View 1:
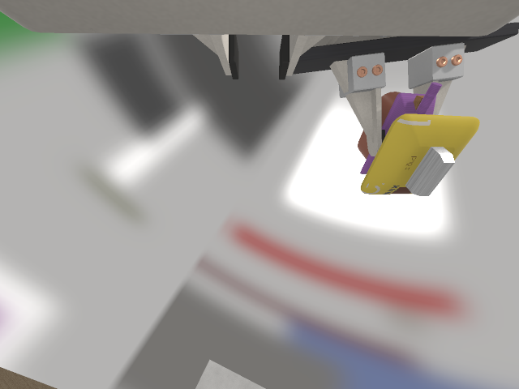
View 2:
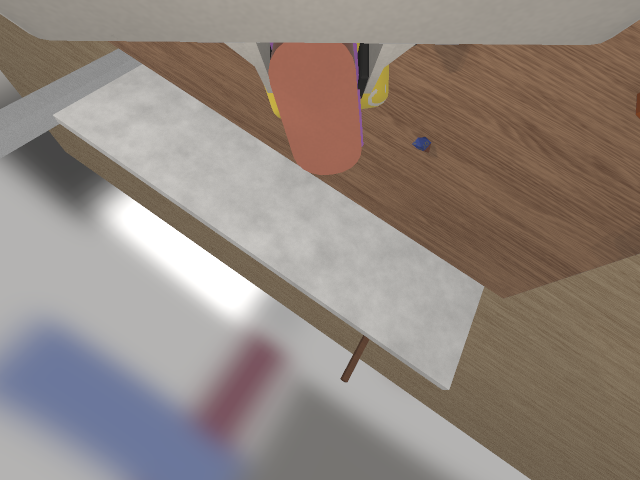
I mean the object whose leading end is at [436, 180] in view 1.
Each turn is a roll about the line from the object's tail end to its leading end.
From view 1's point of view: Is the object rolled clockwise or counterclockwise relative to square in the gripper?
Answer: Clockwise
